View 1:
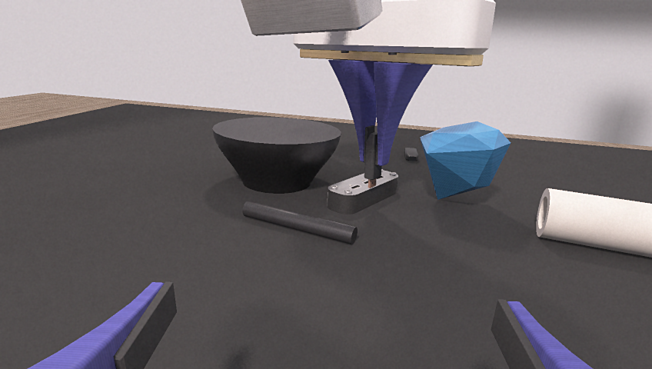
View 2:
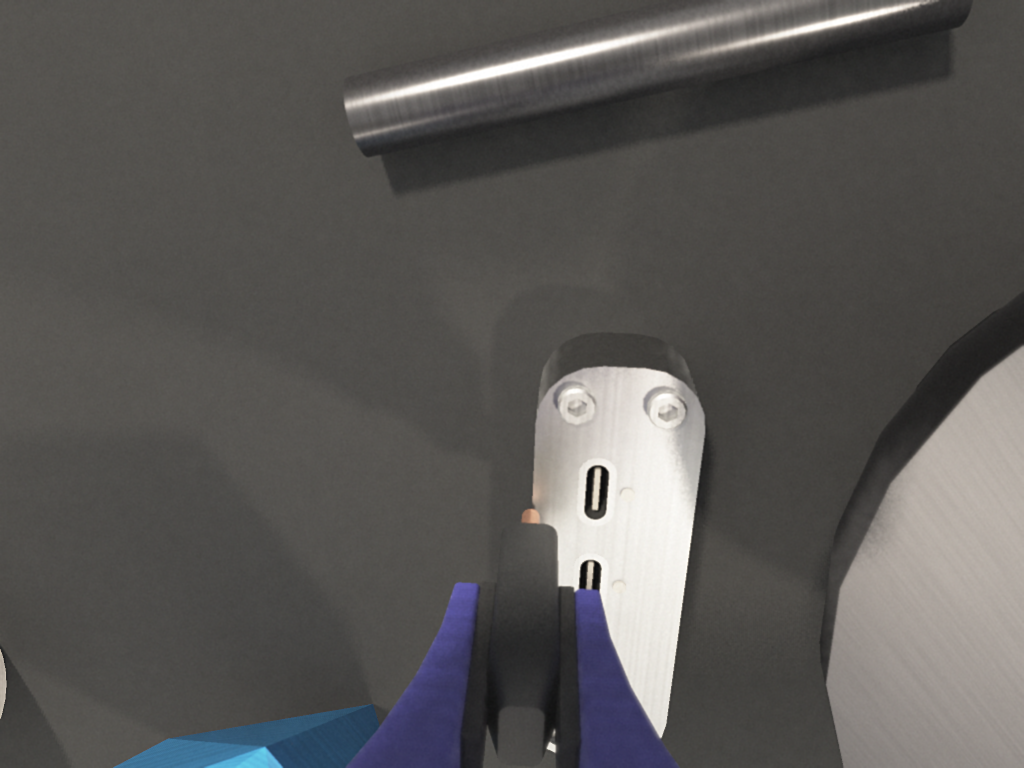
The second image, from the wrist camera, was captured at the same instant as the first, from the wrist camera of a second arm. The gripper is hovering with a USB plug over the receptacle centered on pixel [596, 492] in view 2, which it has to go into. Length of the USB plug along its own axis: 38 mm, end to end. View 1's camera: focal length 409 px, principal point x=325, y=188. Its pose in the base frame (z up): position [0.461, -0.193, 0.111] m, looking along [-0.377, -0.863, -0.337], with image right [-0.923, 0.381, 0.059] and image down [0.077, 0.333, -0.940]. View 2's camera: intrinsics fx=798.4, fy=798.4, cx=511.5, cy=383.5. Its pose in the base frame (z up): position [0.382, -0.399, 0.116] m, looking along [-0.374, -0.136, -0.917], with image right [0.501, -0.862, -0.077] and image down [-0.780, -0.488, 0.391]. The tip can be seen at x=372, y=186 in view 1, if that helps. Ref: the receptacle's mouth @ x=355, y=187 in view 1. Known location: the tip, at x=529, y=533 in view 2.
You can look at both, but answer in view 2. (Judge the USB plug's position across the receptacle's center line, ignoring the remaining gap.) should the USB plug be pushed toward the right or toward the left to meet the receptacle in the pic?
toward the right

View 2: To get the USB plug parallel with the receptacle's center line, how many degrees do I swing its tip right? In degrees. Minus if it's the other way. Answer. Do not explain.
2

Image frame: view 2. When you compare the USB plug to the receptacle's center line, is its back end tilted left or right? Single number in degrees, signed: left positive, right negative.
-2

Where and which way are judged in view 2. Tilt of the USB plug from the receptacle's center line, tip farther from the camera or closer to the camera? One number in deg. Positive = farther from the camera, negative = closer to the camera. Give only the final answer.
1

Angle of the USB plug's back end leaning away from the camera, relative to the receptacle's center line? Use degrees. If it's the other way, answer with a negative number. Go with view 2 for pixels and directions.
-1

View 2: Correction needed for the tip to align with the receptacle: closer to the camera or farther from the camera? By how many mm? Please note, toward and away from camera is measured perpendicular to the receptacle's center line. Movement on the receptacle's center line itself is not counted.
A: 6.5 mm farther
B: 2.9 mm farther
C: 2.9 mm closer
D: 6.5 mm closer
D

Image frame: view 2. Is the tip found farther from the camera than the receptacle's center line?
Yes
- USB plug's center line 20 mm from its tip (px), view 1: x=373, y=158
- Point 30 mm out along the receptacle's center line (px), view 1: x=359, y=145
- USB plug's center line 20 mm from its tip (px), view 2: x=525, y=623
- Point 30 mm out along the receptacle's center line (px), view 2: x=602, y=636
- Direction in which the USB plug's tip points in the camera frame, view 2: [0.05, -0.37, 0.93]
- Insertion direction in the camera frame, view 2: [0.08, -0.39, 0.92]
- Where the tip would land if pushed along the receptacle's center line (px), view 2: x=530, y=528
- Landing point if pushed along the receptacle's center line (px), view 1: x=371, y=188

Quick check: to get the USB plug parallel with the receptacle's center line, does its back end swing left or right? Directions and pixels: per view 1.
Right
